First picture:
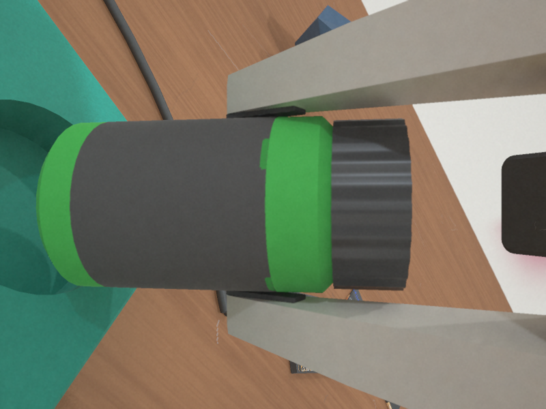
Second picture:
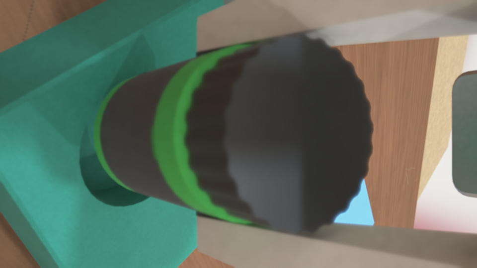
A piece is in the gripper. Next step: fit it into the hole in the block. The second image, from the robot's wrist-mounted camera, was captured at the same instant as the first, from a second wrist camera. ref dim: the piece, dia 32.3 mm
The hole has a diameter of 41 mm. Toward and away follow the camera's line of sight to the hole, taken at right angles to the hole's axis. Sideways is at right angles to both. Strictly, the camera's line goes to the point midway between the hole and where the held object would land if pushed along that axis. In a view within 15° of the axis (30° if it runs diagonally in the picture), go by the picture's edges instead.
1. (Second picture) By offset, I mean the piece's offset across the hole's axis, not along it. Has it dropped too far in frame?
No
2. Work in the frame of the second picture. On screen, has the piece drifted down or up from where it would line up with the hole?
Up
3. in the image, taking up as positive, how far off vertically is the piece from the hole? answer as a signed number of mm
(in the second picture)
+2.9 mm
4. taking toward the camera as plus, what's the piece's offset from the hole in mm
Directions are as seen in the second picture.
+4.8 mm
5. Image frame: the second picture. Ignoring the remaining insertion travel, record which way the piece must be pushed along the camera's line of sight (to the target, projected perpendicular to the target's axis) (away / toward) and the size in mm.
Away, 4.8 mm
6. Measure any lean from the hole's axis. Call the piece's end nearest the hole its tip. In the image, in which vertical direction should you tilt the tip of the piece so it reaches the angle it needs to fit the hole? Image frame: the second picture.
Up
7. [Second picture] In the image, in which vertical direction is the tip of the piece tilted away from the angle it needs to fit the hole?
Down
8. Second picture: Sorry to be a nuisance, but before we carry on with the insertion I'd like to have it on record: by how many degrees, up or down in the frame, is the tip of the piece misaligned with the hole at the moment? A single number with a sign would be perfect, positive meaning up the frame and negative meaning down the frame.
-9°
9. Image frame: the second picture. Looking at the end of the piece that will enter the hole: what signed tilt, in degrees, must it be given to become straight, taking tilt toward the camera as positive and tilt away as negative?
26°
